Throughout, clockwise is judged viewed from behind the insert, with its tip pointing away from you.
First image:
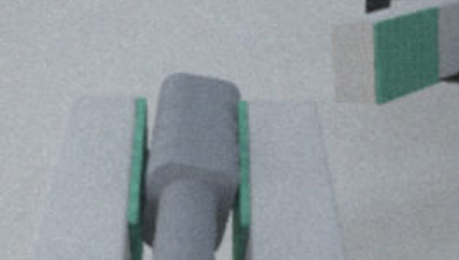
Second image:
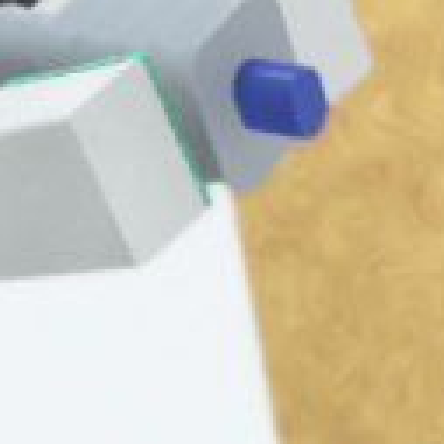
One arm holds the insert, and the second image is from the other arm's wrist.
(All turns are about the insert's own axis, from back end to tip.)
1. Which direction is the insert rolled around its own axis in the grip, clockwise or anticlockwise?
clockwise
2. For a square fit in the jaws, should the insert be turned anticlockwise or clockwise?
anticlockwise
